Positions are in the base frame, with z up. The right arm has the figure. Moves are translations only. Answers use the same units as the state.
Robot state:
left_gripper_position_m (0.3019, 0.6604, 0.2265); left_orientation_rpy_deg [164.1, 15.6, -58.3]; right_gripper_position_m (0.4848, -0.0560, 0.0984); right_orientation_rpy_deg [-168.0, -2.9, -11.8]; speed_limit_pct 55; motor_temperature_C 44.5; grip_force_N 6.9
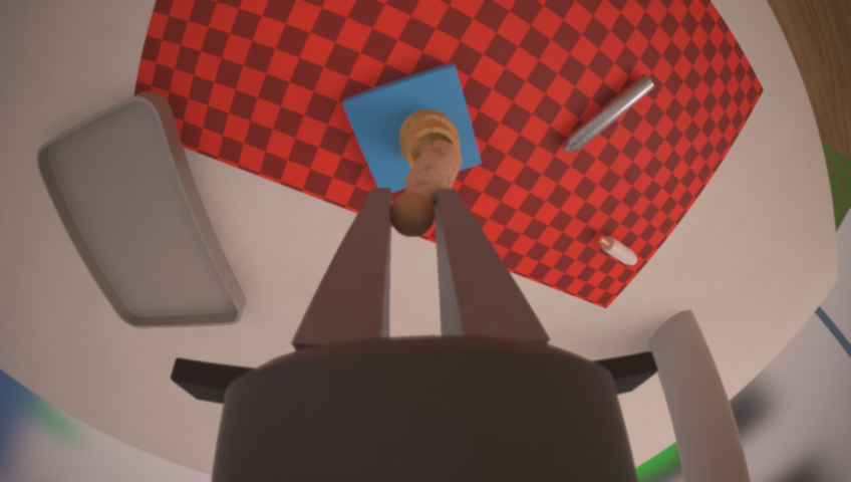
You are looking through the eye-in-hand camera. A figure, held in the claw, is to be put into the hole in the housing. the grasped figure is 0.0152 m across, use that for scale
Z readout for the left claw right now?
0.2265

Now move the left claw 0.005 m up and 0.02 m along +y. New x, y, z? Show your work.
Now at (0.3019, 0.6604, 0.2265)
Move by (0.0000, 0.0200, 0.0050)
x: 0.3019 + 0.0000 = 0.3019
y: 0.6604 + 0.0200 = 0.6804
z: 0.2265 + 0.0050 = 0.2315
=> (0.3019, 0.6804, 0.2315)

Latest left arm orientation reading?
[164.1, 15.6, -58.3]
